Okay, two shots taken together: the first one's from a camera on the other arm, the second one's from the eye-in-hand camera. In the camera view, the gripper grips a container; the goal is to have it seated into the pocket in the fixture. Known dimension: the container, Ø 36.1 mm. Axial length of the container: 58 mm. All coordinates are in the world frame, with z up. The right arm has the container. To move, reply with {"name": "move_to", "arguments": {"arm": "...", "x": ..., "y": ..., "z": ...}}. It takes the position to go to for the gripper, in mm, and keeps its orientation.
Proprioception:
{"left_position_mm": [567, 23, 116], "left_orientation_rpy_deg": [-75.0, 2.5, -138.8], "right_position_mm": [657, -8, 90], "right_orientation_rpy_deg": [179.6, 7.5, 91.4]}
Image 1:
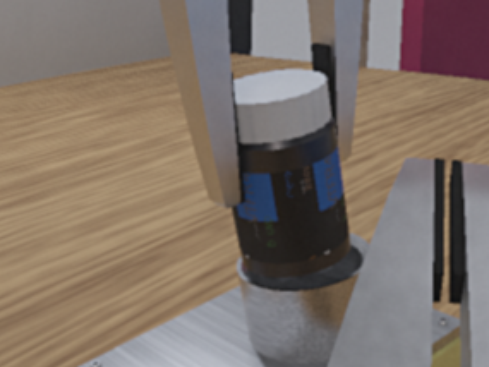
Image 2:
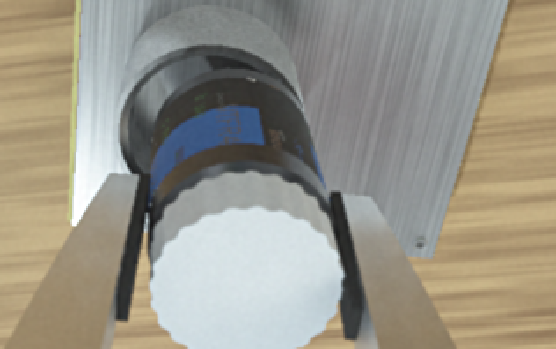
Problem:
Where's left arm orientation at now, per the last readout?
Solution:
[-75.0, 2.5, -138.8]
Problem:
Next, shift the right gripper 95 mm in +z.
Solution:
{"name": "move_to", "arguments": {"arm": "right", "x": 657, "y": -8, "z": 185}}
